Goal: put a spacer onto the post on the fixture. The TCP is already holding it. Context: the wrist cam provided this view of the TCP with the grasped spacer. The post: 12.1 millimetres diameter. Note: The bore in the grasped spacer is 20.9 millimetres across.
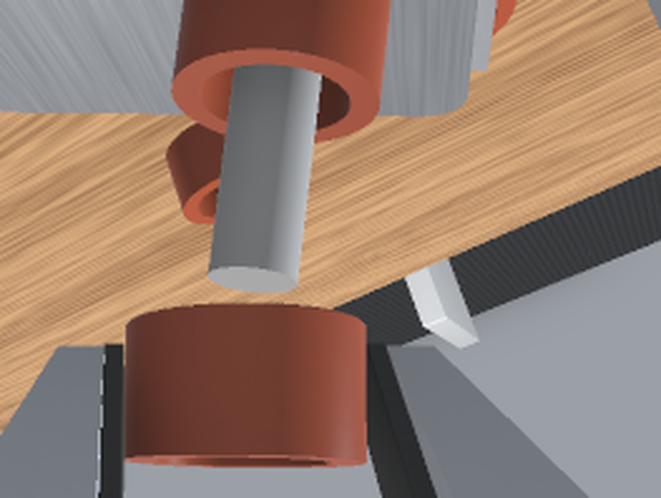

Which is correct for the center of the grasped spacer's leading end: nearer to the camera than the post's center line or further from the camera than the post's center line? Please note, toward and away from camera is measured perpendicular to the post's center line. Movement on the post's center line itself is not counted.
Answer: nearer
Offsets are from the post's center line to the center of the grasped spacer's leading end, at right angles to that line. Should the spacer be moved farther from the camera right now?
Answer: Yes
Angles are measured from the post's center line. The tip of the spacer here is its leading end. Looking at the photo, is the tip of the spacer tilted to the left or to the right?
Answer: To the left.
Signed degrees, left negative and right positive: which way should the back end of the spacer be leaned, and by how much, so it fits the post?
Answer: -6°
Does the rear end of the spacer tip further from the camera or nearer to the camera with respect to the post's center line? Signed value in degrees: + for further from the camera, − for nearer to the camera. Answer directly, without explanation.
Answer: 2
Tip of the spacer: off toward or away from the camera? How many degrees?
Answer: Toward, 2°
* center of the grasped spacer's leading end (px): (244, 326)
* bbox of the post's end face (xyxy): [207, 266, 297, 293]
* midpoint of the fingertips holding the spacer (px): (242, 372)
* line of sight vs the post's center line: 74 deg
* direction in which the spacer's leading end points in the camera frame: [0.02, -0.99, 0.10]
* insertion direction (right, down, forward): [0.13, -0.98, 0.13]
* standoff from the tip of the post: 9.5 mm
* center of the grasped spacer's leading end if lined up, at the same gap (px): (243, 349)
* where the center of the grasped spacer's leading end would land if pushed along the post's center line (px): (253, 251)
